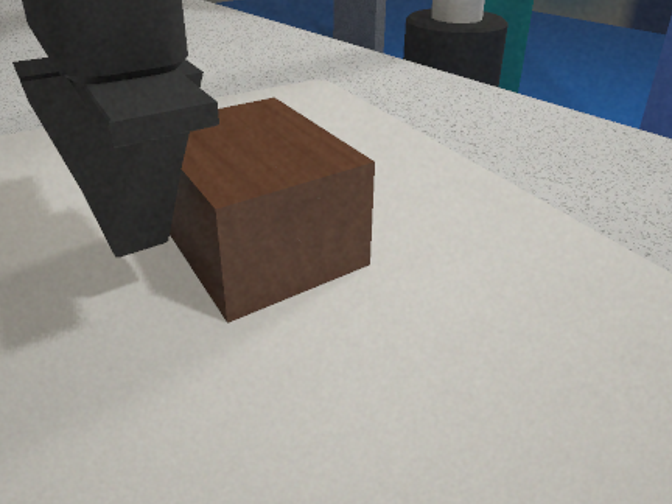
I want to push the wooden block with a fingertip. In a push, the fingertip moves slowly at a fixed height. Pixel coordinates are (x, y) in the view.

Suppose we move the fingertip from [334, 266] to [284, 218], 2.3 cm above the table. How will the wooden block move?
It slides along with almost no turn.
